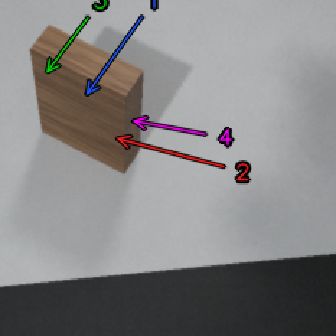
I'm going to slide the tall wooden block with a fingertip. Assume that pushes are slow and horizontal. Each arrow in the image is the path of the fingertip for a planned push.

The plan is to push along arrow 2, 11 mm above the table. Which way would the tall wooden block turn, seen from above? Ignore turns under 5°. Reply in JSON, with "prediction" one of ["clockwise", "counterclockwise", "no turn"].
{"prediction": "no turn"}
